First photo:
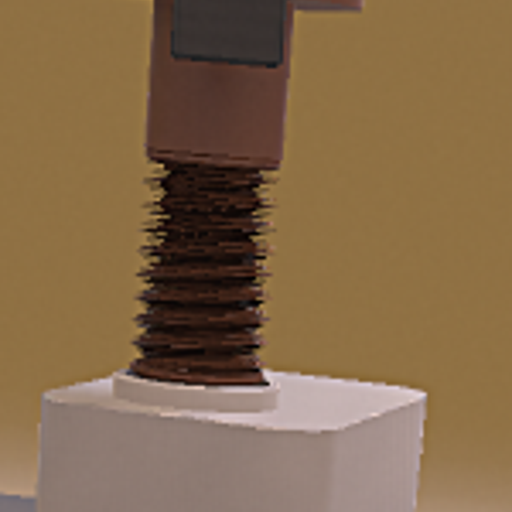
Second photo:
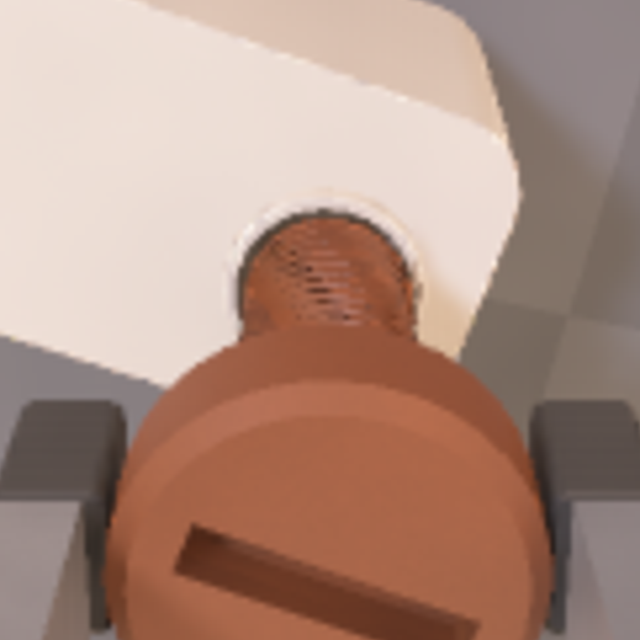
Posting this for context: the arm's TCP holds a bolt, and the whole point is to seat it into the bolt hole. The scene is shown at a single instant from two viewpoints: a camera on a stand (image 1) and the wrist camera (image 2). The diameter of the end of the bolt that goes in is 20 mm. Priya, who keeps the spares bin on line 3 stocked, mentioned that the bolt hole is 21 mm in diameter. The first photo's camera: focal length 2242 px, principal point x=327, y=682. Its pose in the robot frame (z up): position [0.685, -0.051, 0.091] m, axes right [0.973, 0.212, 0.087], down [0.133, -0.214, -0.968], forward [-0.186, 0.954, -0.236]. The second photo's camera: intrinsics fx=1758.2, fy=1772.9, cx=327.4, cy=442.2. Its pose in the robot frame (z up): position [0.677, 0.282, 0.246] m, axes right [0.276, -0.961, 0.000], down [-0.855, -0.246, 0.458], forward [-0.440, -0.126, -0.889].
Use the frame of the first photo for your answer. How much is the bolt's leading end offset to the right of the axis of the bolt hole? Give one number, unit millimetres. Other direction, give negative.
0
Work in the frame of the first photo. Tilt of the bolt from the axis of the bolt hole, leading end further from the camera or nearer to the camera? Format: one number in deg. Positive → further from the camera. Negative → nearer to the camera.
0
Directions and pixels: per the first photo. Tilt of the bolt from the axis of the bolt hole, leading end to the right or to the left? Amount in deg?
0°
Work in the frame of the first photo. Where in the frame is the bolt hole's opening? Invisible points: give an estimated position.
x=196, y=377
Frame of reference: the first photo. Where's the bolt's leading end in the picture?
x=197, y=377
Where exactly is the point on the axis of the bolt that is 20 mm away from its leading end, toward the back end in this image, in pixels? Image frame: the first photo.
x=207, y=234
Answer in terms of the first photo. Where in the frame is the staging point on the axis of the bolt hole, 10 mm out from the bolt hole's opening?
x=202, y=307
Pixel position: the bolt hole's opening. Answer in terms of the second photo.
x=324, y=294
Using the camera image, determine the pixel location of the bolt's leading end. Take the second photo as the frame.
x=328, y=295
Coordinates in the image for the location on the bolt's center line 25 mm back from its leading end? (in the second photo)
x=328, y=387
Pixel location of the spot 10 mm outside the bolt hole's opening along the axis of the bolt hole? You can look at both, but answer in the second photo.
x=324, y=329
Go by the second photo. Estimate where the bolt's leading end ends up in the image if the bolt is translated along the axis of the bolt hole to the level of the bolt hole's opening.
x=328, y=294
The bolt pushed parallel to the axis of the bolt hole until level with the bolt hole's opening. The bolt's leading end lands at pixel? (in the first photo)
x=197, y=378
